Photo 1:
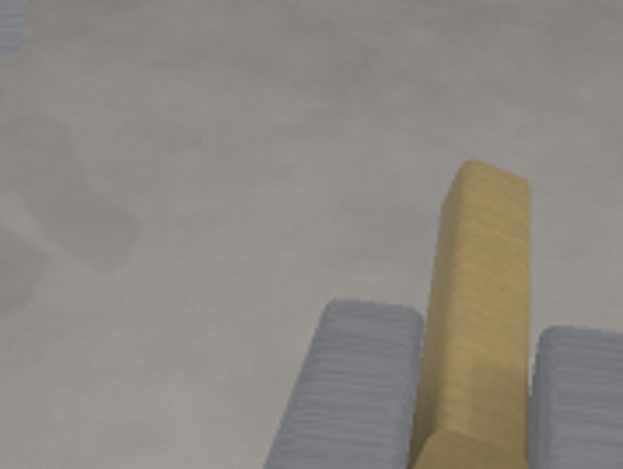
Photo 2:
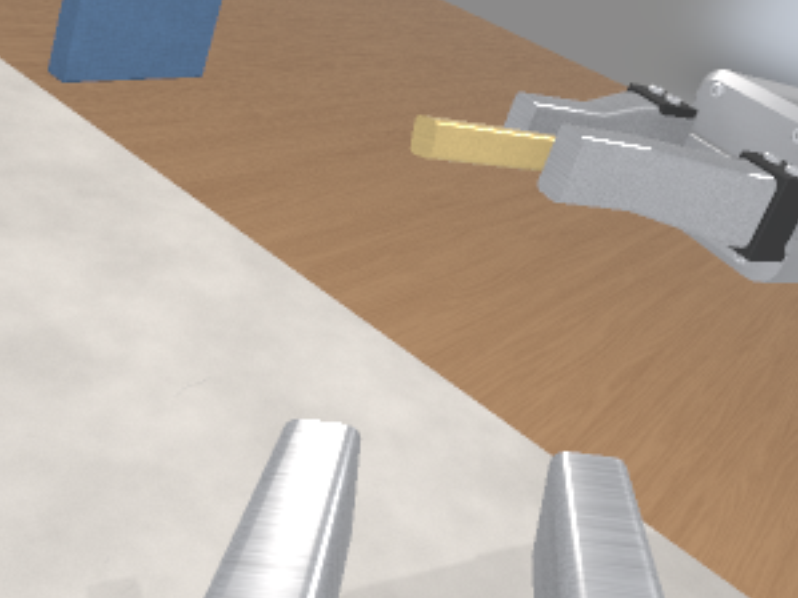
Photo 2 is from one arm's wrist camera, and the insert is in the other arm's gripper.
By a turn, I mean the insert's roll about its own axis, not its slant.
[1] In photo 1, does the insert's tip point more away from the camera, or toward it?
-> Away
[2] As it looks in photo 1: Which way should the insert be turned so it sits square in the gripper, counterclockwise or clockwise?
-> Counterclockwise
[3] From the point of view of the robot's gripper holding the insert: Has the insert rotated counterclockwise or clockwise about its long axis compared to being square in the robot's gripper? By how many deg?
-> Clockwise, 16°
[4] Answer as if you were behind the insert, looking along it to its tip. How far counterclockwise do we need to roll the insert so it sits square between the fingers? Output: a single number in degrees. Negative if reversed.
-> 16
